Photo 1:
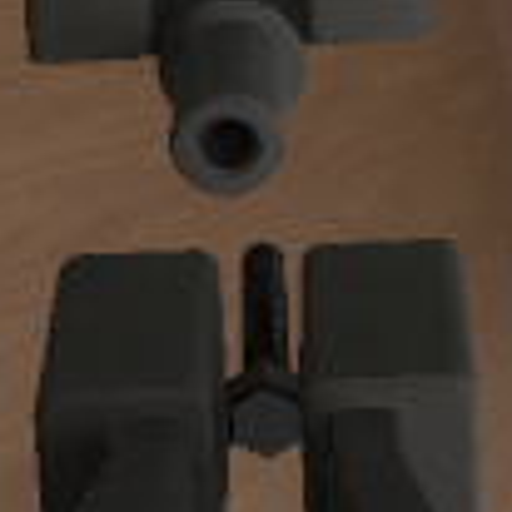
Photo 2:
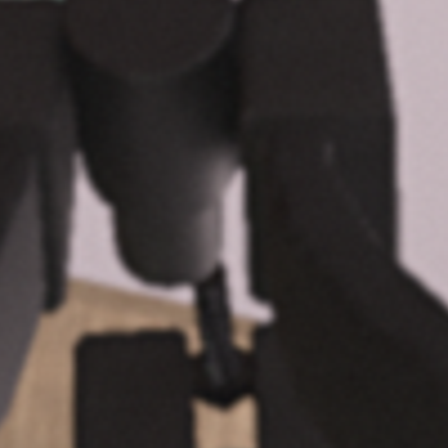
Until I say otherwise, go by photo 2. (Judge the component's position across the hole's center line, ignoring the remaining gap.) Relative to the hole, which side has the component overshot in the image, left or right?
Right
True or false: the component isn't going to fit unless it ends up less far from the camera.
True
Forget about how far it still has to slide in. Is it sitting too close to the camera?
No
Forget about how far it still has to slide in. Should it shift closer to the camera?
Yes
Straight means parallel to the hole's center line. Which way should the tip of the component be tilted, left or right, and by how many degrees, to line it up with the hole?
Right, 2 degrees
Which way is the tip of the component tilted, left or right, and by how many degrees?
Left, 2 degrees
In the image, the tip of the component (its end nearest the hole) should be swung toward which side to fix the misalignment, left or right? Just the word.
right
